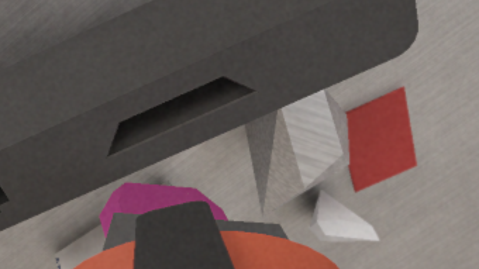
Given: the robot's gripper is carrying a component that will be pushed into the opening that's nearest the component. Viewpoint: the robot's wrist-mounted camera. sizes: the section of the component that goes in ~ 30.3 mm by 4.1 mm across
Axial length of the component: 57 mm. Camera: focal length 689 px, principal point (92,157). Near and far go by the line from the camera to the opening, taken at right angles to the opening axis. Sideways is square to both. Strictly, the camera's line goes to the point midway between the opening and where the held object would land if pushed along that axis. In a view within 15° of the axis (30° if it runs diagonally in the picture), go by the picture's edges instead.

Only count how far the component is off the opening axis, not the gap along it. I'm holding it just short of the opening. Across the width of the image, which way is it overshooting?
To the left.
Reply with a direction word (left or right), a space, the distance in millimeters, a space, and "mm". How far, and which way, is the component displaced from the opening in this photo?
left 11 mm
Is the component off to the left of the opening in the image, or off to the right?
It's off to the left.
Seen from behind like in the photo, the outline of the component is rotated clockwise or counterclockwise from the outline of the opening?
clockwise
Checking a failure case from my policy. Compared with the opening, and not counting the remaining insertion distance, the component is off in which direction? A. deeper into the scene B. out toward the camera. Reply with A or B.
A
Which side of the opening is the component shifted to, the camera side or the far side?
The far side, 8 mm.
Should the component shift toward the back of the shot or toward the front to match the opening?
Toward the front
